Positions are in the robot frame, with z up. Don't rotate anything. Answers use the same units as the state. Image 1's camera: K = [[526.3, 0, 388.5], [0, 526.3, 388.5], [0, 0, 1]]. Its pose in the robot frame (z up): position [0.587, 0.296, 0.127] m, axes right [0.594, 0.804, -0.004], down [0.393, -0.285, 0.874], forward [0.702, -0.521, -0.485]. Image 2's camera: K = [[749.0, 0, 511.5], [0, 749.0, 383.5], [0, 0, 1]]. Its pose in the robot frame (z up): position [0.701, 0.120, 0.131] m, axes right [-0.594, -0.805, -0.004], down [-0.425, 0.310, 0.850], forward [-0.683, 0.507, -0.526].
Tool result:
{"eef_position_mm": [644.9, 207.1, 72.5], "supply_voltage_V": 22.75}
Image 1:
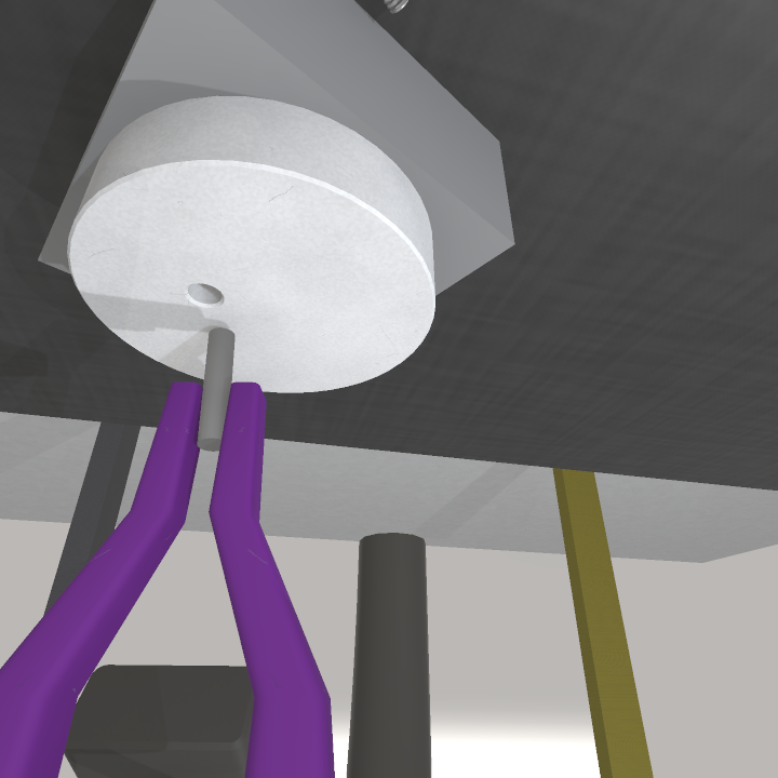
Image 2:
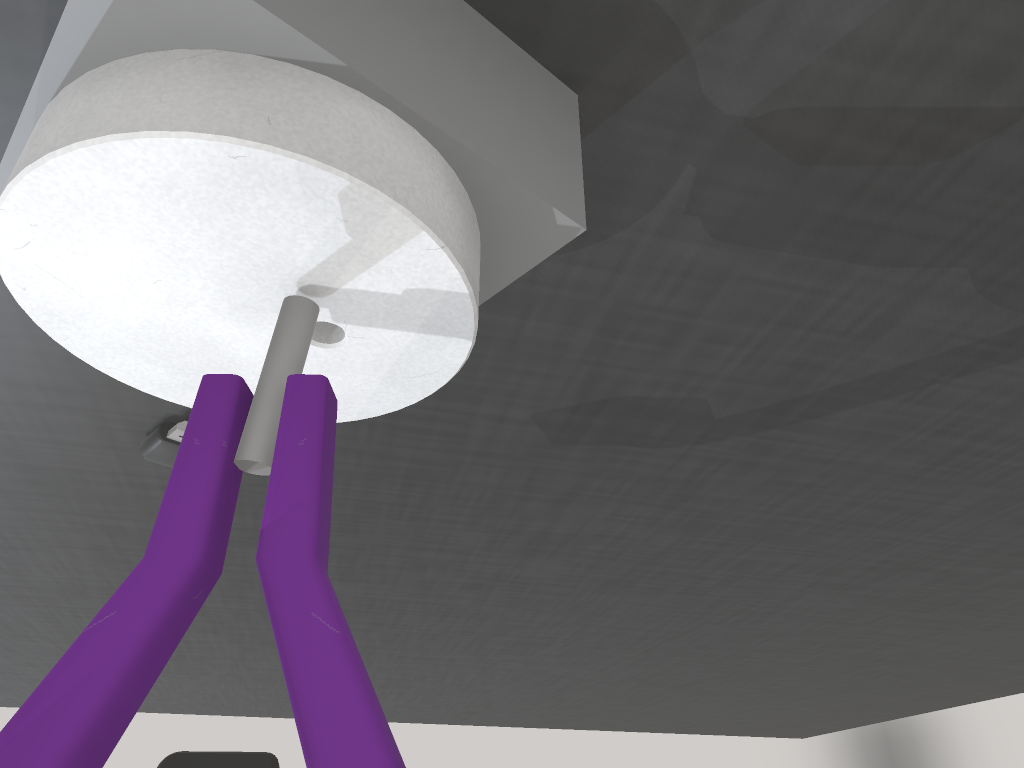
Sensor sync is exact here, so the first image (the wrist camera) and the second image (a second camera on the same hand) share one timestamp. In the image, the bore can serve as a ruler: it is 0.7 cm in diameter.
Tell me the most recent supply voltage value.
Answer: 22.75 V
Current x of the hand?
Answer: 644.9 mm
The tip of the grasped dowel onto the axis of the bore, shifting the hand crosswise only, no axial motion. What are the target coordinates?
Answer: [635.1, 213.1, 72.5]
